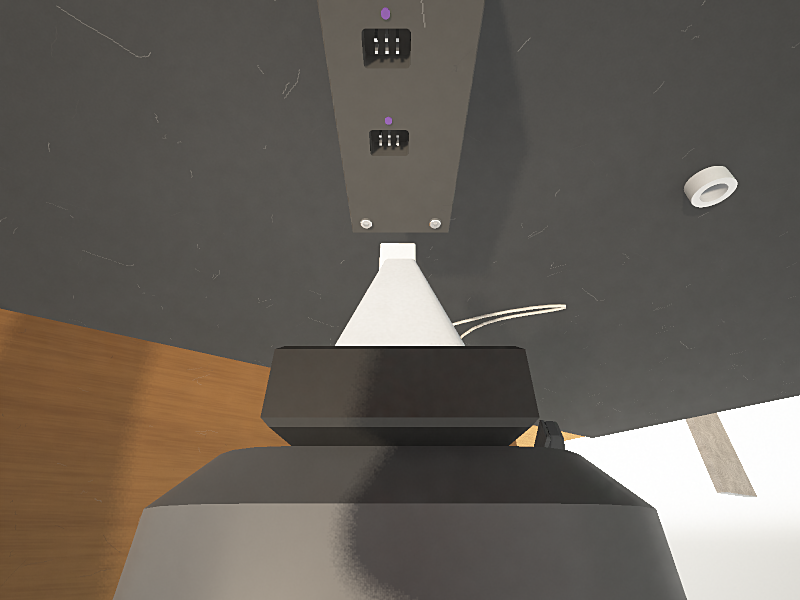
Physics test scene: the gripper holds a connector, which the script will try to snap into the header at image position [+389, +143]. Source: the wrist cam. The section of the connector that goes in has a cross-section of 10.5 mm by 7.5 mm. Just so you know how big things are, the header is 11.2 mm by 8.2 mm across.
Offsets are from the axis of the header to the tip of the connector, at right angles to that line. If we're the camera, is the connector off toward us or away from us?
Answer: away from us

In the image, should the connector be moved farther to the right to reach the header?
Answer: No

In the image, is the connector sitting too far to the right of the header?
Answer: Yes
